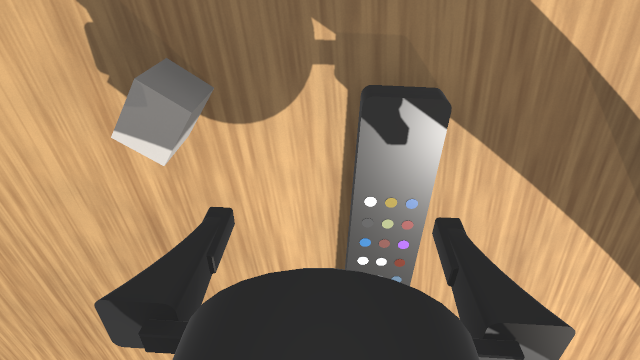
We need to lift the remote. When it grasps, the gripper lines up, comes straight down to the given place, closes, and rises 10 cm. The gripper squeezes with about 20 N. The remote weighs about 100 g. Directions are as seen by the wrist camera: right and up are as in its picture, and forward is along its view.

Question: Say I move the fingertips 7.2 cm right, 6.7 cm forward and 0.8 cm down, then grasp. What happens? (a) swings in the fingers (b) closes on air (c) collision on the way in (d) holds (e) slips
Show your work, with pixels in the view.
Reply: Open fingertips: (372, 218) and (515, 225)
Their height above the table: 0.8 cm
Way in: a finger hits the remote at (356, 232).
Answer: c
